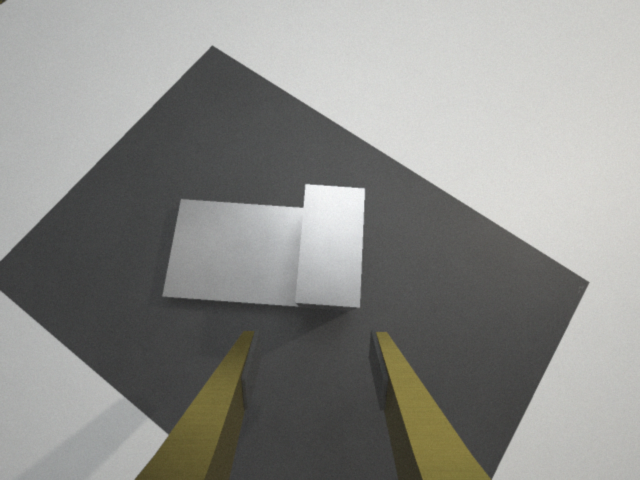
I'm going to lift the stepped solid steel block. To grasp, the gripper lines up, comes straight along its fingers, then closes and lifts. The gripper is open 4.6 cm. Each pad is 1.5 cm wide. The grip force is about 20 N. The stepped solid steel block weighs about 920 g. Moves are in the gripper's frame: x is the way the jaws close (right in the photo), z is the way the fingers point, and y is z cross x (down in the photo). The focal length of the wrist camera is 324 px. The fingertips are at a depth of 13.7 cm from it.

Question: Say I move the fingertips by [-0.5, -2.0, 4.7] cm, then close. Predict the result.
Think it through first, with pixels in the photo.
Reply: Open fingertips: [264, 255] and [349, 256]
Their height above the table: 2.4 cm
Way in: a finger hits the stepped solid steel block at [357, 295].
Answer: A finger hits the stepped solid steel block on the way in.

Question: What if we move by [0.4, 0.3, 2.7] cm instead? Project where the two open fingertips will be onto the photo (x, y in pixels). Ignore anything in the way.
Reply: [277, 313] and [368, 314]

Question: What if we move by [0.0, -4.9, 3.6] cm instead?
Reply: [268, 208] and [364, 209]

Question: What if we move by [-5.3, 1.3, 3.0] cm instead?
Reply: [170, 325] and [258, 325]

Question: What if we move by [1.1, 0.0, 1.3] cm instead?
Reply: [288, 324] and [388, 325]

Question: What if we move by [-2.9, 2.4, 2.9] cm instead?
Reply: [218, 343] and [304, 344]

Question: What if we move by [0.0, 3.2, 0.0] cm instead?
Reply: [264, 401] and [364, 402]

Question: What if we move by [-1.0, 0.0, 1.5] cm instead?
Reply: [245, 321] and [344, 322]

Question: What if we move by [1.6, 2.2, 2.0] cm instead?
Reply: [301, 353] and [392, 354]
